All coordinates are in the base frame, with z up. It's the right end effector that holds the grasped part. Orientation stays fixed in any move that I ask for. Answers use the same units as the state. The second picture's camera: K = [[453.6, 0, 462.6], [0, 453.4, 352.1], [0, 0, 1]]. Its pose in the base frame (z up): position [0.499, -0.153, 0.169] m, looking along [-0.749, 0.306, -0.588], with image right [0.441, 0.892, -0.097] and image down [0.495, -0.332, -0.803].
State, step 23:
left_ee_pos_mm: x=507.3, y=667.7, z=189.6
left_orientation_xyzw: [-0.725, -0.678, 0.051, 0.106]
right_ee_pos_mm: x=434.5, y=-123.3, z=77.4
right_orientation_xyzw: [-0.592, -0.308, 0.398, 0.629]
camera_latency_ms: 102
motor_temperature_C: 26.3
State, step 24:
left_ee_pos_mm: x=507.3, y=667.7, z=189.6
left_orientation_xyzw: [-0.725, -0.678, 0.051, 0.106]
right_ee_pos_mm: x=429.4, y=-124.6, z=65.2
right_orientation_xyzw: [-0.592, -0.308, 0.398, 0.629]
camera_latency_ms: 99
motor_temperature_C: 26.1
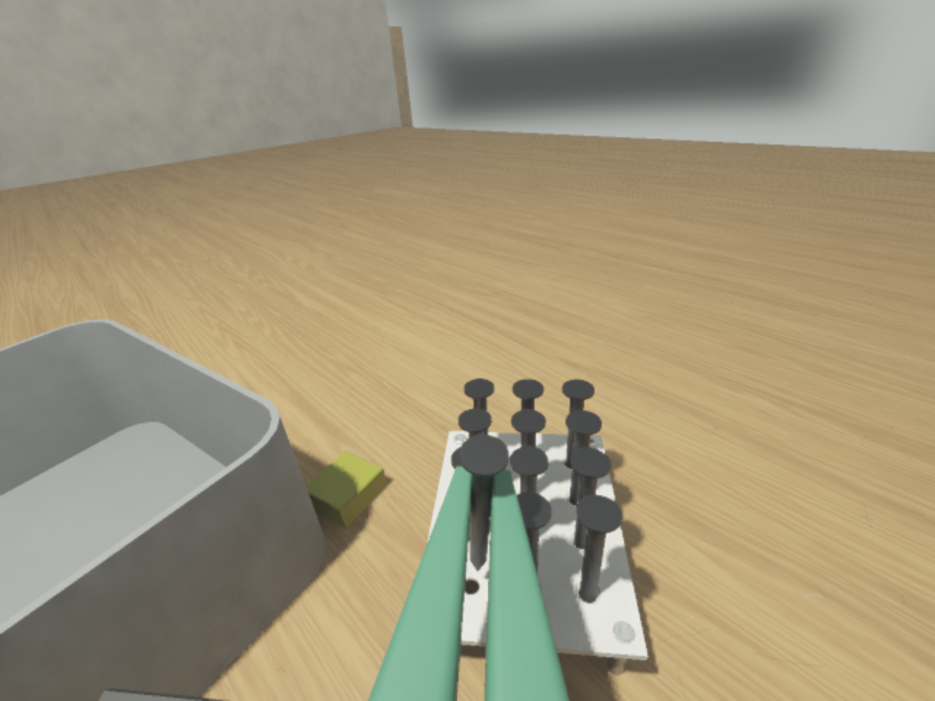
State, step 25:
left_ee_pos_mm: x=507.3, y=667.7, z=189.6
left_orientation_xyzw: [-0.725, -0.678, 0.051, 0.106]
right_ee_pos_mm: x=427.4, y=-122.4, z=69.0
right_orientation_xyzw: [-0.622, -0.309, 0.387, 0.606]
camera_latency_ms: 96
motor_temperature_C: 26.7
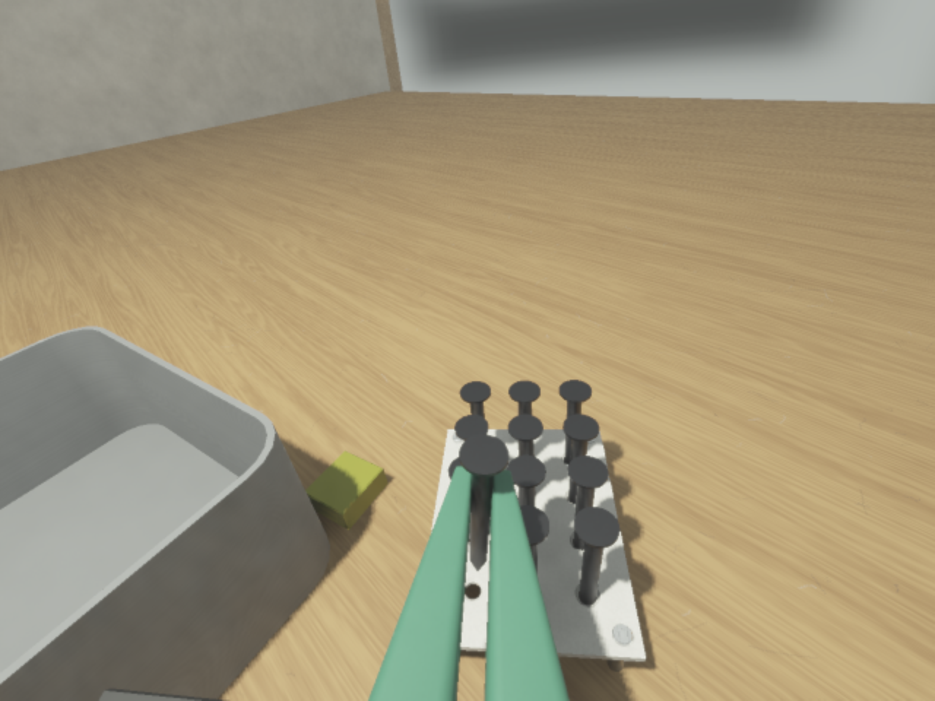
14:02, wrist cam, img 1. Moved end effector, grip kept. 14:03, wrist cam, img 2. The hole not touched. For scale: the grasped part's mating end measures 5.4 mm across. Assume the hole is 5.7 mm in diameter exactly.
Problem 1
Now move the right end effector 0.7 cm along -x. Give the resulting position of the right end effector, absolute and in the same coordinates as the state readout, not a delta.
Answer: x=420.4, y=-122.4, z=69.0

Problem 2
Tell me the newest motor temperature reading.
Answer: 26.7 C
